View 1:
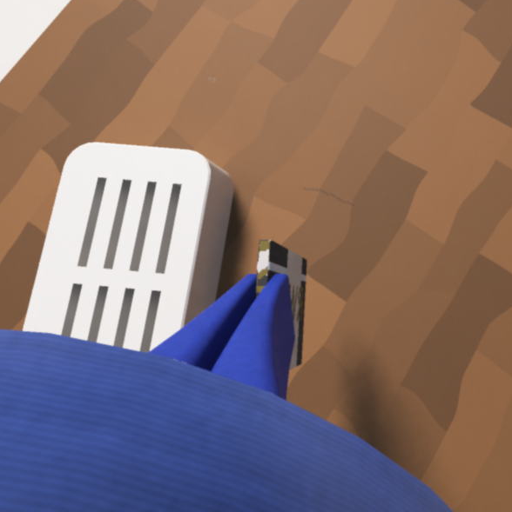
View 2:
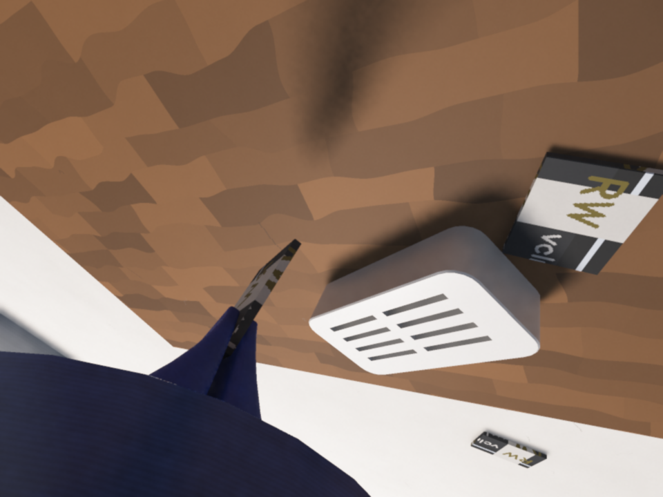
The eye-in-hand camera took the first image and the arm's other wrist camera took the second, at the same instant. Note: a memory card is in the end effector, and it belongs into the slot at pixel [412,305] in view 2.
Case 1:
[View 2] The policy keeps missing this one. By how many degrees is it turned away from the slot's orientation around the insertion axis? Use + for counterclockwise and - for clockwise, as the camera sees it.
5°

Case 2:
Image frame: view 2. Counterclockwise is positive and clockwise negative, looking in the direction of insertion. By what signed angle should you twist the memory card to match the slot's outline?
-5°

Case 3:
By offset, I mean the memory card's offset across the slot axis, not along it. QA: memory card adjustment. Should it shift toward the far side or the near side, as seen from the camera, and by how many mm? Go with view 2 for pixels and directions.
Far side, 9 mm

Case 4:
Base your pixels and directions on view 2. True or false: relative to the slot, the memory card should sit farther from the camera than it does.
True

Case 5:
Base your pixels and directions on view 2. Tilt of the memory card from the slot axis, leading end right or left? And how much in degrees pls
1° right

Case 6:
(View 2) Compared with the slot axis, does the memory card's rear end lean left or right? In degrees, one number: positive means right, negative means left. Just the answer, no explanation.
-1
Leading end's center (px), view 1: [300, 310]
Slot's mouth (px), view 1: [146, 339]
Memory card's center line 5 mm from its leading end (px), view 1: [295, 310]
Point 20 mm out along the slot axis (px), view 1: [94, 347]
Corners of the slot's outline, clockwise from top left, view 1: [151, 290], [161, 290], [141, 390], [131, 389]
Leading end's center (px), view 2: [278, 257]
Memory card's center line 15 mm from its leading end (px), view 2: [250, 300]
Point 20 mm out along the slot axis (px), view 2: [396, 365]
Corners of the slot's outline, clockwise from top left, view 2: [381, 312], [443, 293], [448, 298], [386, 316]
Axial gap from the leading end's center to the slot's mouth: 10 mm
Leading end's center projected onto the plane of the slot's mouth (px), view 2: [294, 233]
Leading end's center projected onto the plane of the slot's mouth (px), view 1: [308, 309]

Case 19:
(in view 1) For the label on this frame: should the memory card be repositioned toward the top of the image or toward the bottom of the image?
Bottom

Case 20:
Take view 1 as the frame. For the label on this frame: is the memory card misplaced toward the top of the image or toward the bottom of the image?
Top
